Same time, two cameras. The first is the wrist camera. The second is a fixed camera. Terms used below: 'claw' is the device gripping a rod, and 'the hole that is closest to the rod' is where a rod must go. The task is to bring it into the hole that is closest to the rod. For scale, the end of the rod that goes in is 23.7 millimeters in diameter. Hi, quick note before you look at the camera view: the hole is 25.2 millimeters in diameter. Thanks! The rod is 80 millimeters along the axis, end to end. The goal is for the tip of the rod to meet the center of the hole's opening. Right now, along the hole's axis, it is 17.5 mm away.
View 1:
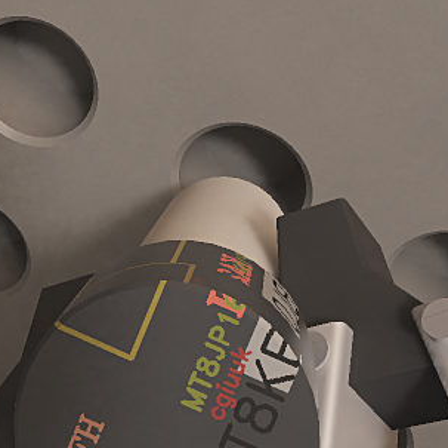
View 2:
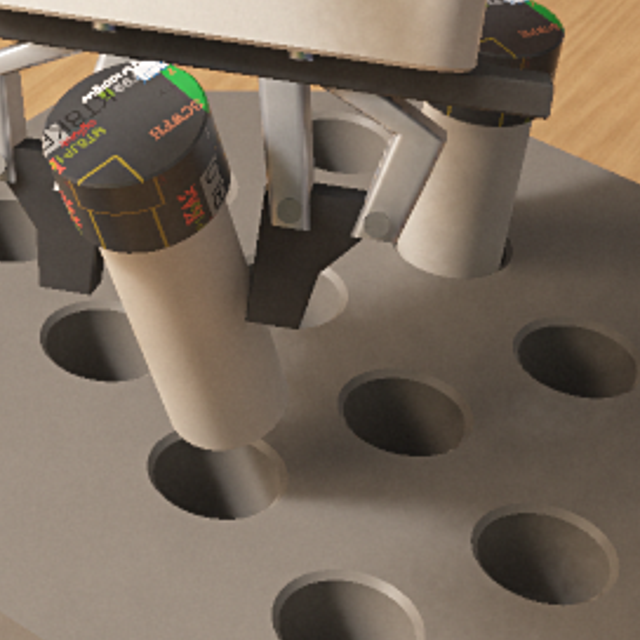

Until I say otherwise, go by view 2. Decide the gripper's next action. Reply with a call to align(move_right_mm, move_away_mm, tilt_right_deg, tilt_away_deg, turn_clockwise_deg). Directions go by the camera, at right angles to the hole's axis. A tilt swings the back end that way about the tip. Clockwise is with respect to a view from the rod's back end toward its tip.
align(-0.1, -1.1, 17, 16, 0)
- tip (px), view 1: [223, 243]
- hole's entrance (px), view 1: [240, 187]
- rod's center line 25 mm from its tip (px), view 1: [212, 280]
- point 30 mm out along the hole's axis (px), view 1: [205, 280]
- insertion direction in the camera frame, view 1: [0.24, -0.43, 0.87]
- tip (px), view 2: [228, 399]
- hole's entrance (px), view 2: [217, 471]
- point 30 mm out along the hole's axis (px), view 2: [234, 352]
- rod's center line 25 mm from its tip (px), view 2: [198, 321]
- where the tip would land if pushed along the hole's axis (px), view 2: [218, 467]
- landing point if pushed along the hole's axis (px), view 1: [242, 191]

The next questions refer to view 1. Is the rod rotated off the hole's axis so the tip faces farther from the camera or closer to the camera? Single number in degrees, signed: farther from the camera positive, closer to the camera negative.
24

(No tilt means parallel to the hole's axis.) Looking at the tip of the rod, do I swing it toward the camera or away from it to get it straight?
Toward
